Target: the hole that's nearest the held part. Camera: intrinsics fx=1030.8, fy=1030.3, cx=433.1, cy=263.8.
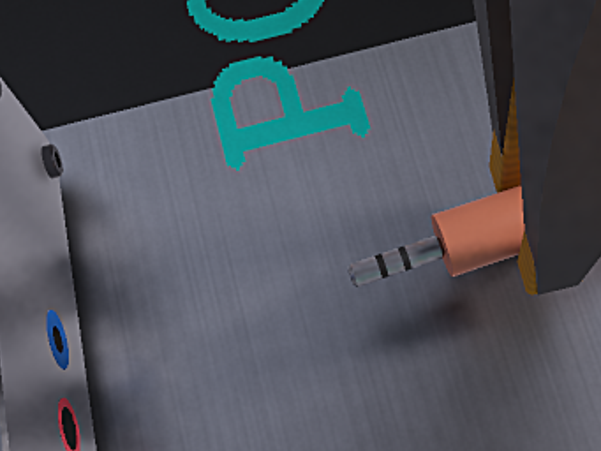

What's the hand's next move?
Swing the held part's tail end 5° toward the bottom of the picture, pivoting on its tip. Move the held part 0.7 mm toward the top of the picture and 1.0 mm to the near side. Then slide it straight in.
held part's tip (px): (350,276)
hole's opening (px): (57,339)
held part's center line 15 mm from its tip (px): (448,243)
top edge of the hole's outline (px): (54,326)
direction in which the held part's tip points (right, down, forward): [-0.94, 0.32, -0.11]
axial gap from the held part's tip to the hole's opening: 41.5 mm
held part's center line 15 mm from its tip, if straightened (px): (451,252)
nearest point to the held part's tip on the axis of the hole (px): (349,271)
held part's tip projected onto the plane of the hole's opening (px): (60,344)
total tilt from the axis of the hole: 6°
